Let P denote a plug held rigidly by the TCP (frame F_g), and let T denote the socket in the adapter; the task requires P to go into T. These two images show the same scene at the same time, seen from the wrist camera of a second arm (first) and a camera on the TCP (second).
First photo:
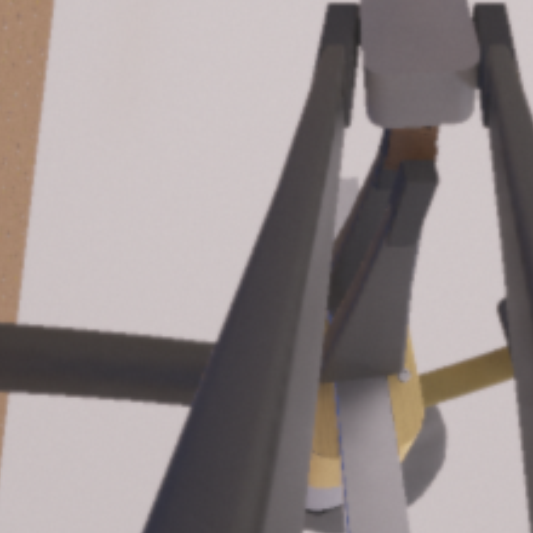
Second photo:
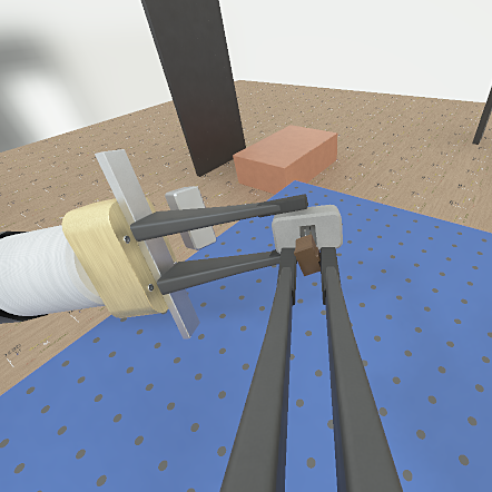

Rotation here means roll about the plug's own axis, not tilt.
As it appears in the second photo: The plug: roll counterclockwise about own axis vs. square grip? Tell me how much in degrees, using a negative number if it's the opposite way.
20
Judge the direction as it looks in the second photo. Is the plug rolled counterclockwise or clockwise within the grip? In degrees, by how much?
counterclockwise, 20°
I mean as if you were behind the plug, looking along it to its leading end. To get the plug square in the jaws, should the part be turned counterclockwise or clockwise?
clockwise
